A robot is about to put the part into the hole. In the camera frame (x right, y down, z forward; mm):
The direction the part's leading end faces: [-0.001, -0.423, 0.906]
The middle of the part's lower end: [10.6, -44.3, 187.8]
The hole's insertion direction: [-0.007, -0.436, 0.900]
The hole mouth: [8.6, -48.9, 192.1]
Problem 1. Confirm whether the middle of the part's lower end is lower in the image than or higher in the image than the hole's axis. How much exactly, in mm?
Lower, 2.2 mm
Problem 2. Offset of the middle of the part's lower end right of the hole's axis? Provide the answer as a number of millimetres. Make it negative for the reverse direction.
2.0
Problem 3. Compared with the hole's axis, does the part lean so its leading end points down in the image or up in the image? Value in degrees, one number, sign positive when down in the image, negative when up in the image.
1
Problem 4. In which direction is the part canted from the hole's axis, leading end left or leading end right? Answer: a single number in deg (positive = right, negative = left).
0
